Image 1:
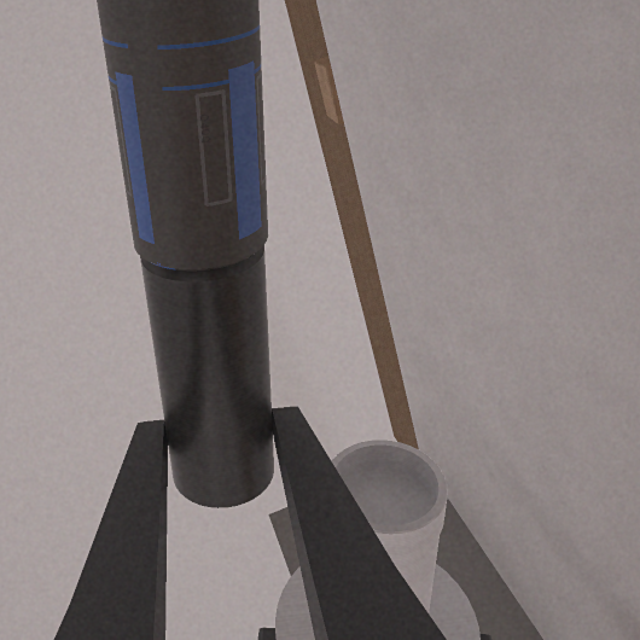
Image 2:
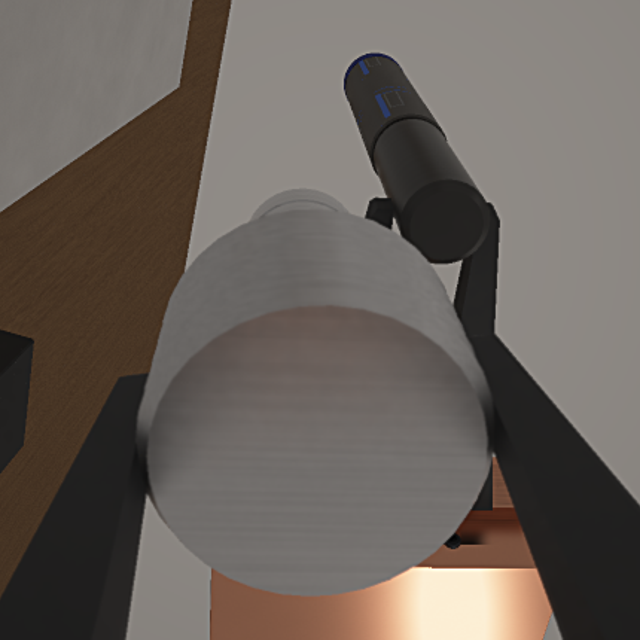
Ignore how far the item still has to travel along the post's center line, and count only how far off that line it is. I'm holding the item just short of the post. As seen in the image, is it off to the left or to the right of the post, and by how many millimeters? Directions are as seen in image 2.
To the left, 32.0 mm
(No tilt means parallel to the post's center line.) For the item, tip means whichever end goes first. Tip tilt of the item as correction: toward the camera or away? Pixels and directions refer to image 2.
As correction, the tip should be tilted 3° toward the camera.
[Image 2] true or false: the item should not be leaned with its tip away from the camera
true
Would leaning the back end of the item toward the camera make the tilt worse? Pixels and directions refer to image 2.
Yes
